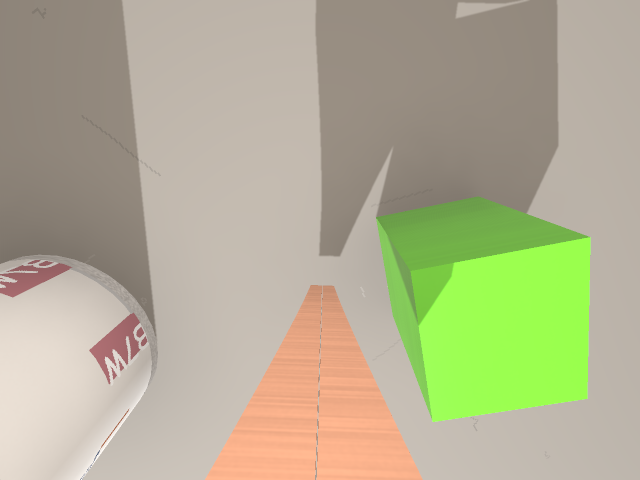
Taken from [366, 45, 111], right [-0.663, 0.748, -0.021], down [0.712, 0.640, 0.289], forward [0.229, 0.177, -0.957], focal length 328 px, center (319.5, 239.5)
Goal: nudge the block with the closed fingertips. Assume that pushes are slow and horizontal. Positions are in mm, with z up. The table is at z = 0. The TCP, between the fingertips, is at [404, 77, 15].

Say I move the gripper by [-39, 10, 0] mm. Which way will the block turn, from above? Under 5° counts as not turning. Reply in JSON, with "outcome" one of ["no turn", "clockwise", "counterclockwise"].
{"outcome": "clockwise"}

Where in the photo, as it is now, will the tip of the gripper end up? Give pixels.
[431, 232]
